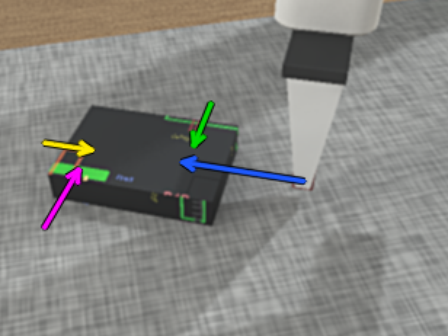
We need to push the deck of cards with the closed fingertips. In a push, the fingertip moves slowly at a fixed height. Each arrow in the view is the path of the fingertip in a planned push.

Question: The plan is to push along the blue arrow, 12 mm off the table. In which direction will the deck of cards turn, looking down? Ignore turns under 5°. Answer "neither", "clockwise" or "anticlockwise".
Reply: neither
